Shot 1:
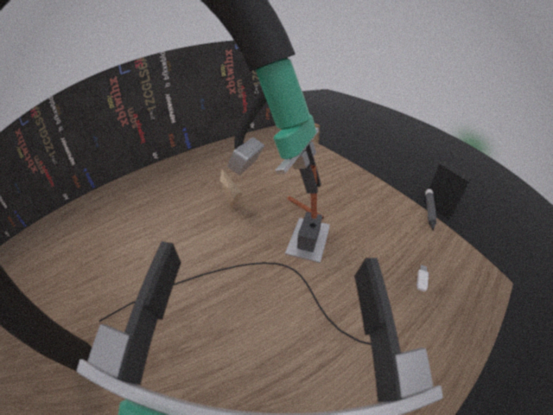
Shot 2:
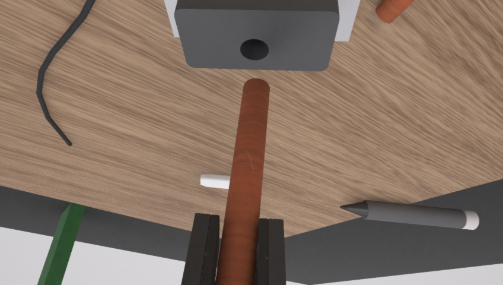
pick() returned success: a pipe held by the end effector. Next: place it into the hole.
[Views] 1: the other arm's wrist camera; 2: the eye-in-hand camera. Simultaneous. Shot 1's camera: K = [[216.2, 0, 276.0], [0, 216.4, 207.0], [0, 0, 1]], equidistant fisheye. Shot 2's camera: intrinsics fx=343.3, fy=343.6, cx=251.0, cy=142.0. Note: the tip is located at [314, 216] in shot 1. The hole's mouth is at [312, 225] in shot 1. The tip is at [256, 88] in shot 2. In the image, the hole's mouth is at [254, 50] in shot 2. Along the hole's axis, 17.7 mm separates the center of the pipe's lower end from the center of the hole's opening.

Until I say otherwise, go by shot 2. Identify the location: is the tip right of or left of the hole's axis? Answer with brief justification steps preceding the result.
Tip at [256, 88], hole at [254, 50]
Gap along the axis ≈ 17.7 mm
Pushed straight in, it lands at [259, 50]
Its miss has a component of 4.6 px right
Scale that way ≈ 2.67 px/mm
Offset = 4.6 / 2.67 = 1.7 mm
Final answer: Right

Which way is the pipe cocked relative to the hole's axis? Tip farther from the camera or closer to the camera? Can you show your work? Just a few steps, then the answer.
If it were straight, the pipe would be seen about 51° from end-on
It's seen about 45° from end-on
Its tail end leans 51 - 45 = 6° closer to the camera, so its tip points farther from the camera
Final answer: Farther

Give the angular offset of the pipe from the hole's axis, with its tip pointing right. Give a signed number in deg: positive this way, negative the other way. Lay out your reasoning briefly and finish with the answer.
Tip at [256, 88]
50 mm back along its center line: [241, 223]
If it were straight, that would be at [247, 230]
The difference has a component of 6.5 px left
At about 3.71 px/mm, that's 6.5 / 3.71 = 1.8 mm
Its tail end leans asin(1.8 / 50) = 2° that way, so its tip points right
Final answer: 2

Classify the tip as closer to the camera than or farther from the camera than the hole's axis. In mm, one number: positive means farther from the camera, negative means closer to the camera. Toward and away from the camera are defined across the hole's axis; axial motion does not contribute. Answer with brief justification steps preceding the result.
Shot 2: tip at [256, 88], hole at [254, 50]
Shot 1: tip at [314, 216], hole at [312, 225]
Let g be the gap along the axis, d the offset away from shot 2's camera, and s the offset to the right in shot 2
s ≈ 1.7 mm
In shot 2 it looks 12.7 mm out along the axis: 0.7 g + 0.71 d - 0.01 s = 12.7
In shot 1 it looks 0.6 mm across the axis (right is positive): 0.98 d + 0.2 s = 0.6
Solving: g = 17.9 mm, d = 0.3 mm
Final answer: 0.3

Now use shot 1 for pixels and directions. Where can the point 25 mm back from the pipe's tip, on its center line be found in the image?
[313, 204]

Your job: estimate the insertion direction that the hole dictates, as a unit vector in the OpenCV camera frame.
[0.03, 0.75, 0.66]

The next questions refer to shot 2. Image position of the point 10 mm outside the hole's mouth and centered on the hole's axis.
[252, 70]

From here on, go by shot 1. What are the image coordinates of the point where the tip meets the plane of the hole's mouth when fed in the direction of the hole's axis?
[313, 224]
